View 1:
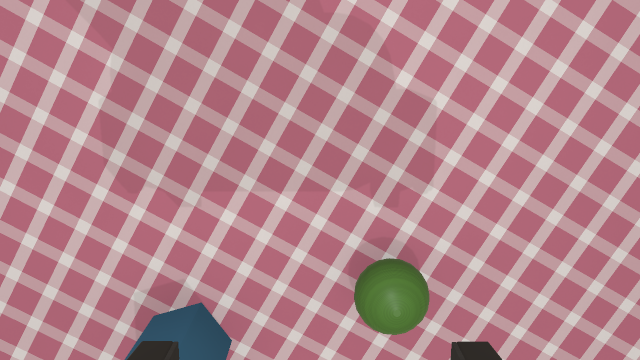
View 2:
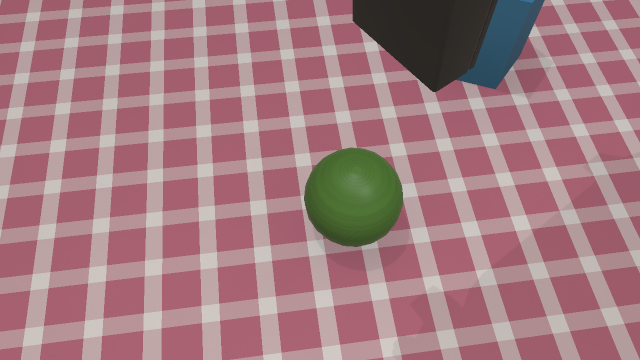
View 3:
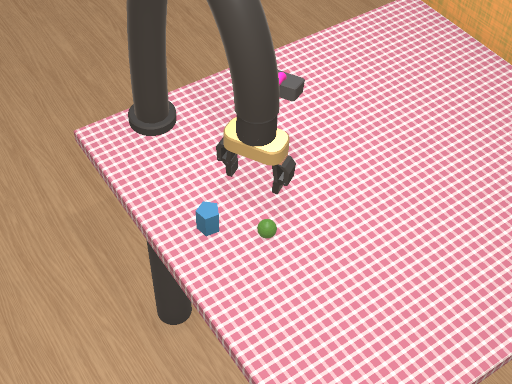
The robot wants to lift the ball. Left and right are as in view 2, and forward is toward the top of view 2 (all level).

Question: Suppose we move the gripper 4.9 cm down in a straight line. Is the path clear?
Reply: Yes
